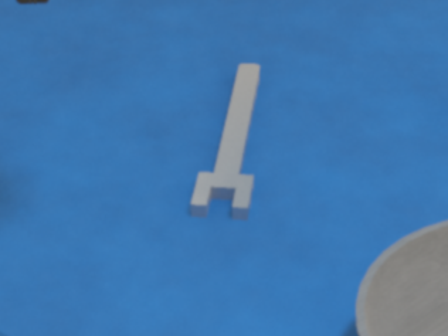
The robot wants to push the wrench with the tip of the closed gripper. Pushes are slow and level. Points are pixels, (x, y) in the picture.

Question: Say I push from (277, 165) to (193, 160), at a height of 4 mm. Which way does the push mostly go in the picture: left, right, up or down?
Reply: left

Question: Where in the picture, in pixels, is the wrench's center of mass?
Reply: (234, 139)

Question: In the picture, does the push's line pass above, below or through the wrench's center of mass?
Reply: Below it

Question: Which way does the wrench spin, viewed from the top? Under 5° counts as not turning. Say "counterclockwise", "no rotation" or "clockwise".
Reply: clockwise
